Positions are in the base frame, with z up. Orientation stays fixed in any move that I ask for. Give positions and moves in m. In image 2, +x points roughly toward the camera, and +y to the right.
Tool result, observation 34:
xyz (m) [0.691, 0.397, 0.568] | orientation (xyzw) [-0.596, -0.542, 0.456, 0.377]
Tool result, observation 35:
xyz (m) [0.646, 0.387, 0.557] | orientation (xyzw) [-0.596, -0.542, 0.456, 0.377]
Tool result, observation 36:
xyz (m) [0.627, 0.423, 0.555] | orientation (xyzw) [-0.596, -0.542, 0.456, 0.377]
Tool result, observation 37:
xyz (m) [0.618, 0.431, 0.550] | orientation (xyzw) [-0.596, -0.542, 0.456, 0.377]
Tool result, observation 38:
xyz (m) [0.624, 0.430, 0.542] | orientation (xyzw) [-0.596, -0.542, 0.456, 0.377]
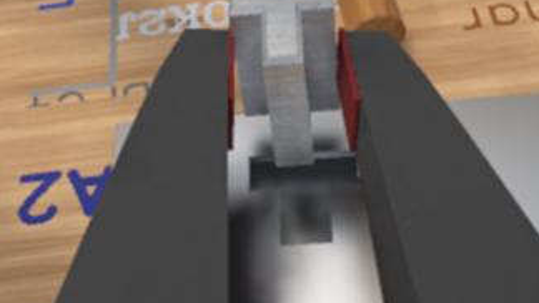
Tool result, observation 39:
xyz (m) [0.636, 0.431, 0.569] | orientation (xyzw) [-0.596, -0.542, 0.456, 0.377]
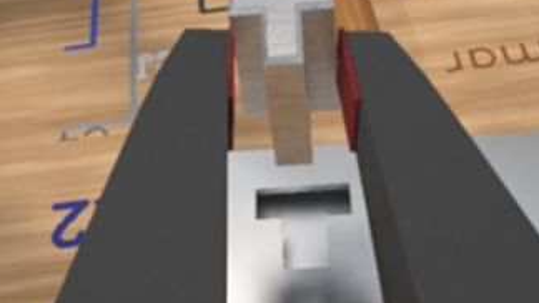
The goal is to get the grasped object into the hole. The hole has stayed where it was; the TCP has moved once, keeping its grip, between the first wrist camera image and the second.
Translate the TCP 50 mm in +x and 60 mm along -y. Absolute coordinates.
[0.686, 0.371, 0.569]
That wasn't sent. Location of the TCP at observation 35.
[0.646, 0.387, 0.557]
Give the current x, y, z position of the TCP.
[0.636, 0.431, 0.569]
